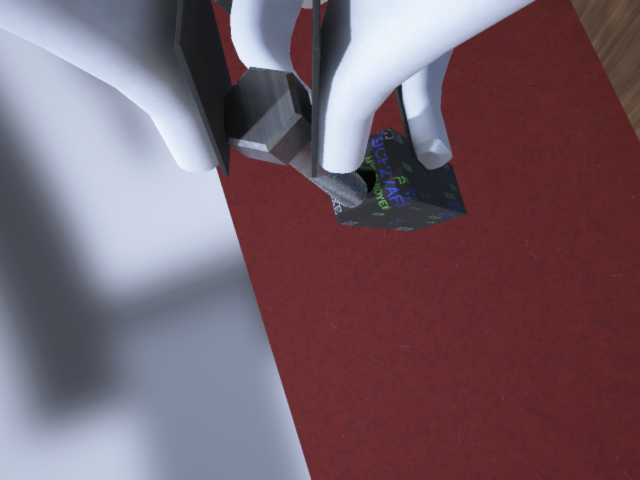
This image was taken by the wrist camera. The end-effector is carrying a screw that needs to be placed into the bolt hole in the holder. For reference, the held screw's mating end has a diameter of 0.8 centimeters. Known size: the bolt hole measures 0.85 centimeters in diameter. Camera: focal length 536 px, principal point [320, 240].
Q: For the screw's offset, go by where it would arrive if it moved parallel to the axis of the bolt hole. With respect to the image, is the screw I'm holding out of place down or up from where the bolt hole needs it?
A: down
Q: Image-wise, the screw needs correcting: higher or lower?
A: Higher
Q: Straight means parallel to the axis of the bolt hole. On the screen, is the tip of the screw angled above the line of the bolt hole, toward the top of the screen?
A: No
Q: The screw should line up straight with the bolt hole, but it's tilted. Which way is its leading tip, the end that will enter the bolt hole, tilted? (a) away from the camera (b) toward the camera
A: a
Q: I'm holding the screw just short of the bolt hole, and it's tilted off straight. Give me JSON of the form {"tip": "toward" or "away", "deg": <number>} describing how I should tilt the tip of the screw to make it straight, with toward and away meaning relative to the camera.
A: {"tip": "toward", "deg": 5.2}
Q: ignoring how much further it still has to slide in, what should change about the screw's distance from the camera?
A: make it farther
